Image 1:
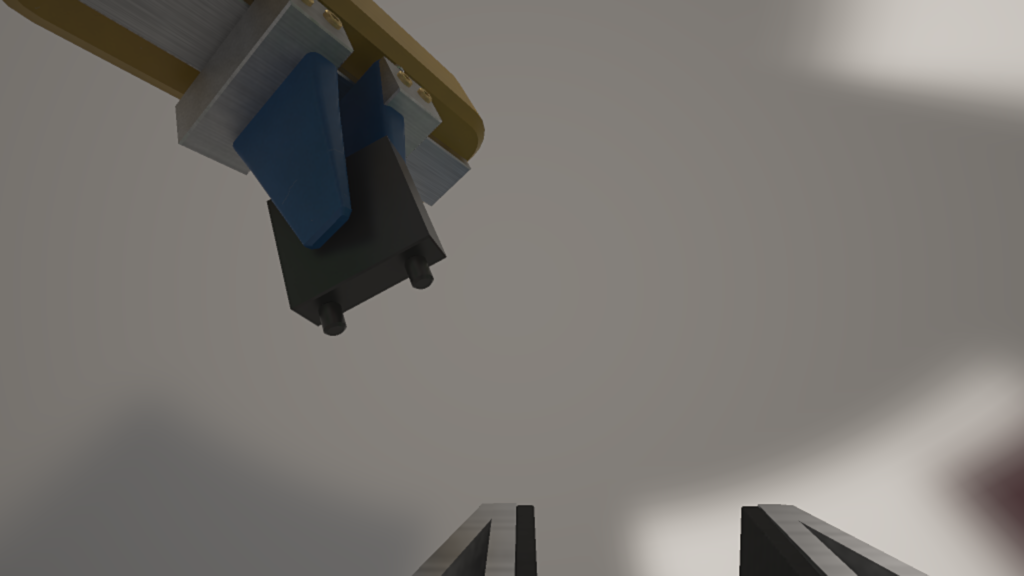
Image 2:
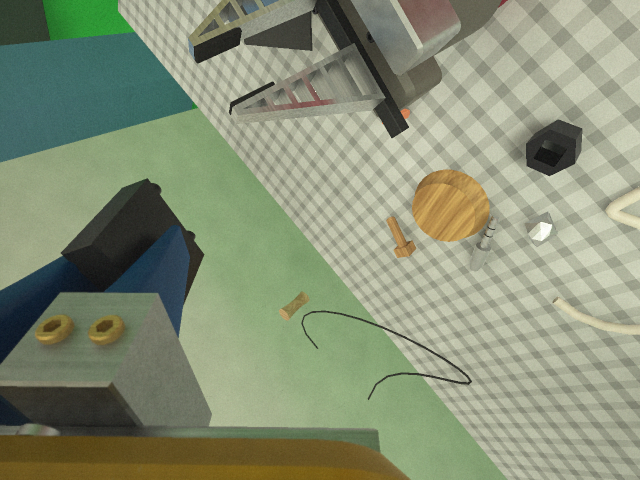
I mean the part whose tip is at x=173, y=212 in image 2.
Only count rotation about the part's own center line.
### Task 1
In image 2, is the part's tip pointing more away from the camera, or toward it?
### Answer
away

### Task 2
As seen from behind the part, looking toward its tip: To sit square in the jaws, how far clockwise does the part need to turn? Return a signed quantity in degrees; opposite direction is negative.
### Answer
20

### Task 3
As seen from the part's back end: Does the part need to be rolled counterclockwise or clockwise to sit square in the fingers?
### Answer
clockwise

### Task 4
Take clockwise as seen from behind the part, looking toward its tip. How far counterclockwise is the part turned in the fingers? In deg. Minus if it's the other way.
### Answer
20
